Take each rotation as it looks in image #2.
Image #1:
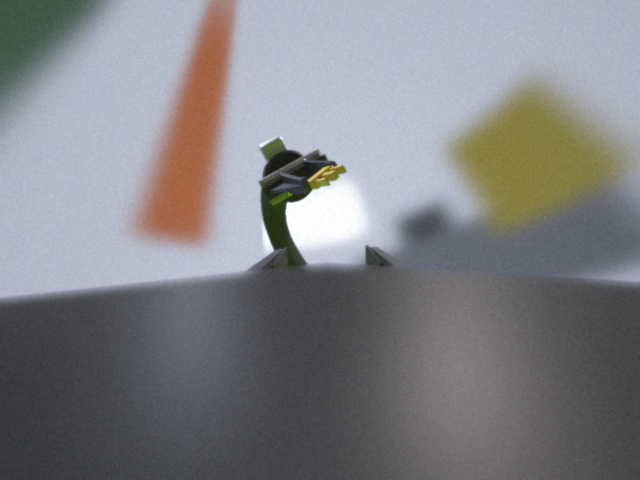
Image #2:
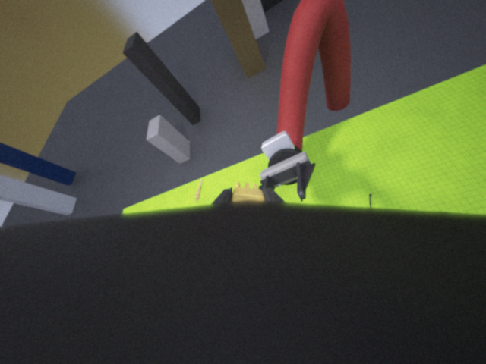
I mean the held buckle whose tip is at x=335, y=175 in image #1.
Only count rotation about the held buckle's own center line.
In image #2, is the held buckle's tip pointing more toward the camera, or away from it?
Away
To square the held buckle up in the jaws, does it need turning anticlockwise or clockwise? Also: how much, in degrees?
Anticlockwise, 8°
